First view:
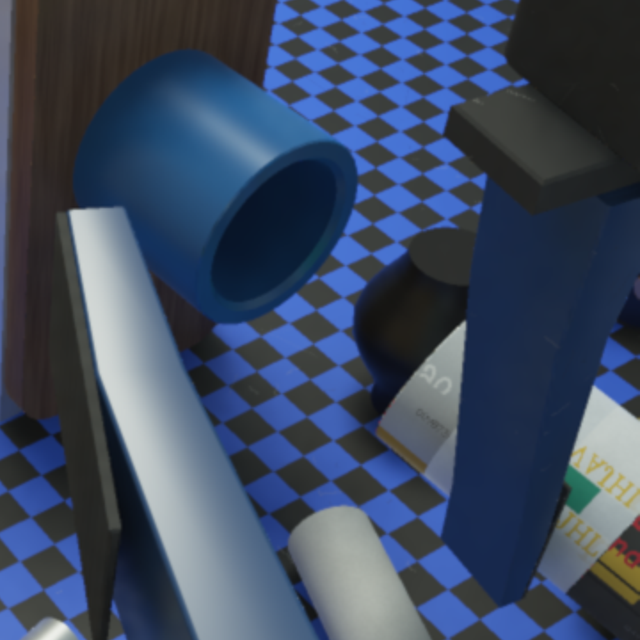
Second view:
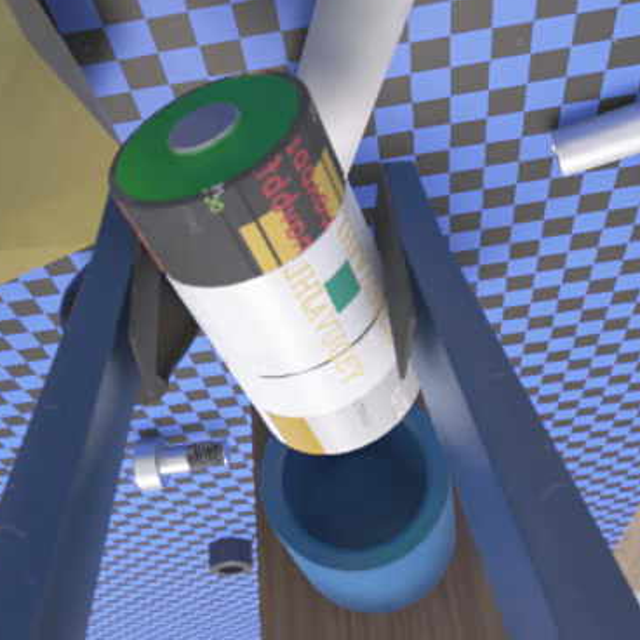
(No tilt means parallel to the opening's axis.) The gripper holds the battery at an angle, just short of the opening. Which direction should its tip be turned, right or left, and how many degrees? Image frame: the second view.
Left, 7 degrees

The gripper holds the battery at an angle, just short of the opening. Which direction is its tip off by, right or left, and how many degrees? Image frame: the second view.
Right, 7 degrees

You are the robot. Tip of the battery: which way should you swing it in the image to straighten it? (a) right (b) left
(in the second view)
b

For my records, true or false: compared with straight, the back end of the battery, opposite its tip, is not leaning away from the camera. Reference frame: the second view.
False

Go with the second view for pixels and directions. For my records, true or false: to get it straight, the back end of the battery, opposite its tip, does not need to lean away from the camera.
True

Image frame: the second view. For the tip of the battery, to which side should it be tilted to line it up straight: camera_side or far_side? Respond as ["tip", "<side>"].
["tip", "far_side"]

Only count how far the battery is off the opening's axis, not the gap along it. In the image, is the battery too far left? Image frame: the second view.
No

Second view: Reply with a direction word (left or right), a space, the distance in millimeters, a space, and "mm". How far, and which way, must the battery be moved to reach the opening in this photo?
left 4.1 mm

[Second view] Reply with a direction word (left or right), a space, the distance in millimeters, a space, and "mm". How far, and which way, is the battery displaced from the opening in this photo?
right 4.1 mm
